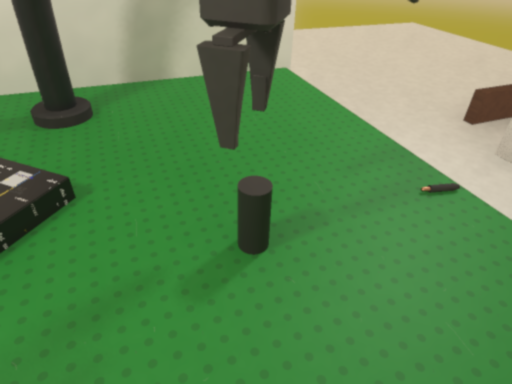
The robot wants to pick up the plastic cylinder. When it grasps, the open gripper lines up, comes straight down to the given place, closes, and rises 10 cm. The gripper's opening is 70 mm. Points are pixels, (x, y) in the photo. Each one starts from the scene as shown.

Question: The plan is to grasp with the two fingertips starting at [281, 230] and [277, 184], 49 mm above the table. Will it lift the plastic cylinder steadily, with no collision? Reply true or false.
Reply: false

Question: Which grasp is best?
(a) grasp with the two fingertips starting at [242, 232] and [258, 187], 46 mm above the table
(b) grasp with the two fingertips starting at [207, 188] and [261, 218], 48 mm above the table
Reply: (a)

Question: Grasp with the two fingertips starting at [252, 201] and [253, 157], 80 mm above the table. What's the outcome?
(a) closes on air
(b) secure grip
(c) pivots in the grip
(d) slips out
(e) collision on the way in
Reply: a

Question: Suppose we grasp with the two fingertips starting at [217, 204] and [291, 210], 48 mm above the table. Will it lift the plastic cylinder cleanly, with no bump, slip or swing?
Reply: Yes

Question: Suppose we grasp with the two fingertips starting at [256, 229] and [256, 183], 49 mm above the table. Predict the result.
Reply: It's held firmly, and lifts cleanly.

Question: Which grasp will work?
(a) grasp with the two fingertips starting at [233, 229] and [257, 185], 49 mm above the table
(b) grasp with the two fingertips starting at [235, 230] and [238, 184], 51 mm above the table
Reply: (a)
